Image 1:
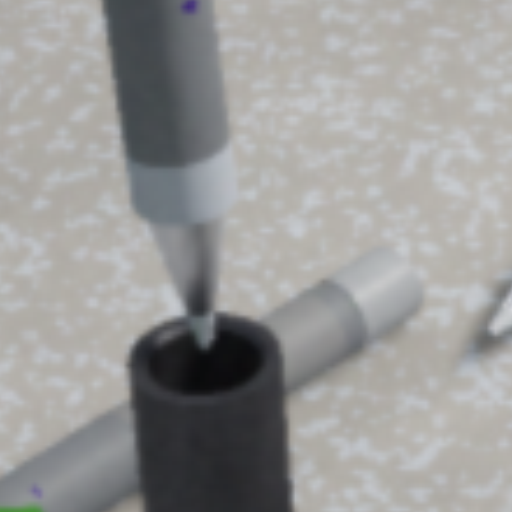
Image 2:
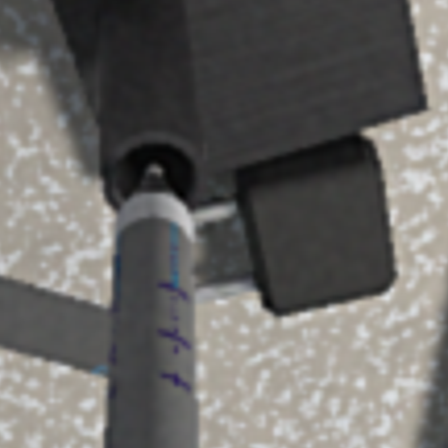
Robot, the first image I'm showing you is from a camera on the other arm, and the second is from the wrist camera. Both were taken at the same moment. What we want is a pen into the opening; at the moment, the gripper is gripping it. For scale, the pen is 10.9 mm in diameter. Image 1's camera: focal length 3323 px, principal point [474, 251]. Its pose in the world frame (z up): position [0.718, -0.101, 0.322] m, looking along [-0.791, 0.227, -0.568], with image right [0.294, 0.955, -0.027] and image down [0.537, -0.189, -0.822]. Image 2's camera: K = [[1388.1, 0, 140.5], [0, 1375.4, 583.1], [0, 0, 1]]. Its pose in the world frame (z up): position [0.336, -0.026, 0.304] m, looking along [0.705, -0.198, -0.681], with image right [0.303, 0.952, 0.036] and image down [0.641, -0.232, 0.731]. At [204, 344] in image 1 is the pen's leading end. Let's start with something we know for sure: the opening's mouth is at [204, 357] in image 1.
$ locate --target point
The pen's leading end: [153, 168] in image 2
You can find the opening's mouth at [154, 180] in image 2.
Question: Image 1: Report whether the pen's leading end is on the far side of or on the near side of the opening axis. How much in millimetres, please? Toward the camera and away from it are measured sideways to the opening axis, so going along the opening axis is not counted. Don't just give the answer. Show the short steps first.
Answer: Image 1: leading end at [204, 344], opening at [204, 357]
Image 2: leading end at [153, 168], opening at [154, 180]
Let g be the gap along the axis, d the offset away from image 1's camera, and s the offset to the right in image 1
s ≈ 0.1 mm
In image 1 it looks 1.4 mm out along the axis: 0.81 g + 0.59 d = 1.4
In image 2 it looks -1.7 mm out along the axis: 0.51 g - 0.86 d - 0.04 s = -1.7
Solving: g = 0.2 mm, d = 2.1 mm
Answer: Far side, 2.1 mm

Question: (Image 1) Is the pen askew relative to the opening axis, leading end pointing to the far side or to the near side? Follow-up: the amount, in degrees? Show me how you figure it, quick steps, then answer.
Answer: If it were straight, the pen would be seen about 54° from end-on
It's seen about 58° from end-on
Its tail end leans 58 - 54 = 4° to the far side, so its leading end points to the near side
Answer: Near side, 4°

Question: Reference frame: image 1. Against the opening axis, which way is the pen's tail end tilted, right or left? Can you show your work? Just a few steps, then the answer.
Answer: Leading end at [204, 344]
30 mm back along its center line: [170, 91]
If it were straight, that would be at [182, 99]
The difference has a component of 11.6 px left
At about 10.13 px/mm, that's 11.6 / 10.13 = 1.1 mm
Its tail end leans asin(1.1 / 30) = 2° that way, so its leading end points right
Answer: Left

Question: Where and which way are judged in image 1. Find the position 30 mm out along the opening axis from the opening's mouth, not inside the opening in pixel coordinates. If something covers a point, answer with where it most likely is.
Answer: [182, 112]

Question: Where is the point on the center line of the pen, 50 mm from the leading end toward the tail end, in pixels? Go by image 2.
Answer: [152, 359]

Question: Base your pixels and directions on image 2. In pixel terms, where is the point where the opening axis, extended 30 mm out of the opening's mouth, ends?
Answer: [164, 297]

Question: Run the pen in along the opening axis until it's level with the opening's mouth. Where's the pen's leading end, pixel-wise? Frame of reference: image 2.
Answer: [153, 168]

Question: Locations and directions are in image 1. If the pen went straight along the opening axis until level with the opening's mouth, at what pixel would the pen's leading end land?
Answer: [204, 345]

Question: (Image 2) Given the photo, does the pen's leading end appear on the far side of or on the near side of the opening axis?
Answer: Near side
